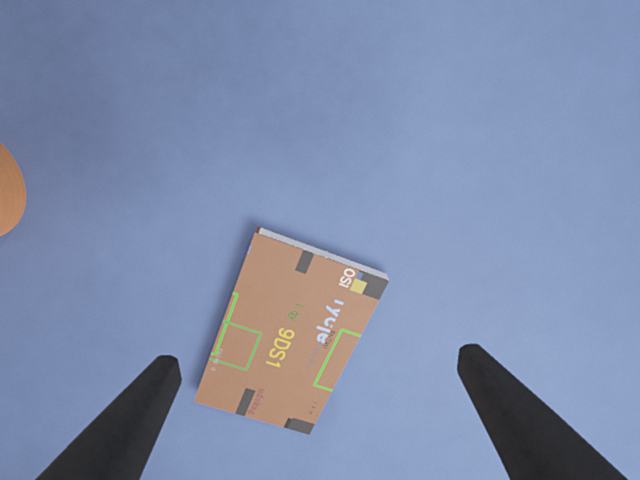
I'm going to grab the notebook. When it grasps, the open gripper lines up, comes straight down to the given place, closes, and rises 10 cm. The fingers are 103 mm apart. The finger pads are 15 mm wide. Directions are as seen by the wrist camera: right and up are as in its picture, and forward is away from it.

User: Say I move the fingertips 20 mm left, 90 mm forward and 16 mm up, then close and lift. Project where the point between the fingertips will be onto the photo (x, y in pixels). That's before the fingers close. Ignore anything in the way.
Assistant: (286, 289)

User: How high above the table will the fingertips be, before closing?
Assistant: 6 mm

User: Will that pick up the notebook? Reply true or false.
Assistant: false

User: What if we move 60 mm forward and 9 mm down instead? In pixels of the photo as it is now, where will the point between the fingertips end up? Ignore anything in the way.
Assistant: (319, 343)

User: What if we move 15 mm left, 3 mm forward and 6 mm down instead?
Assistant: (280, 376)

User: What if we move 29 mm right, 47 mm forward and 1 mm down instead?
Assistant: (377, 334)

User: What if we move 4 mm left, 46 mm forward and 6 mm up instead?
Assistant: (310, 321)
